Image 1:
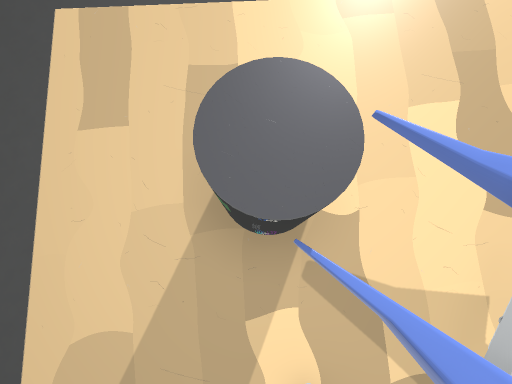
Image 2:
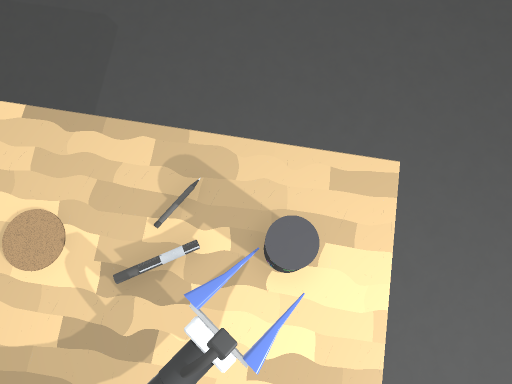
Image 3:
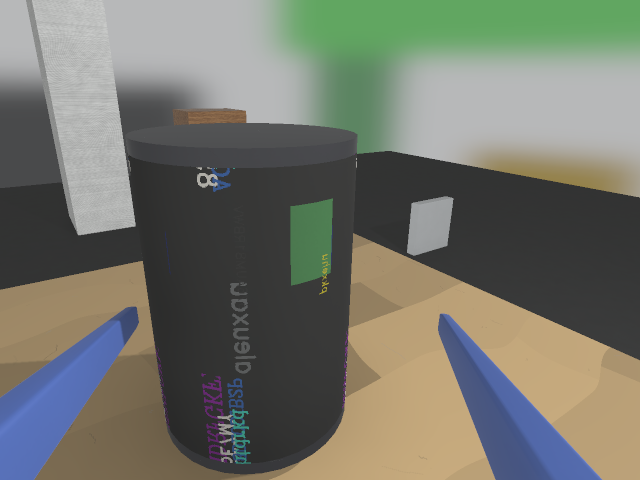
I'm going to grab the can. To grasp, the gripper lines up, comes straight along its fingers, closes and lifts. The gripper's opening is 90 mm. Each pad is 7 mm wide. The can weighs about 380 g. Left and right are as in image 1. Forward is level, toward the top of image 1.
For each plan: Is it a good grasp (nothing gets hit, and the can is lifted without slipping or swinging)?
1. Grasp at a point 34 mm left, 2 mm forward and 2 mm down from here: Yes
